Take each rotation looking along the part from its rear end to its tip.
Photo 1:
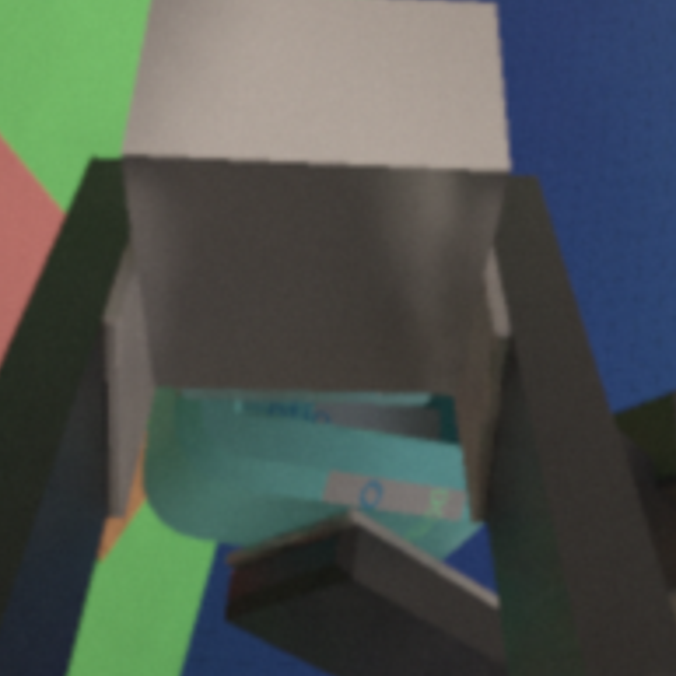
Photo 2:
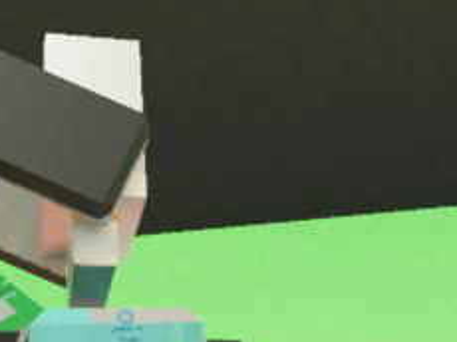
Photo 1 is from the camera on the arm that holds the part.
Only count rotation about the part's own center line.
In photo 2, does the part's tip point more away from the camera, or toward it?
Toward
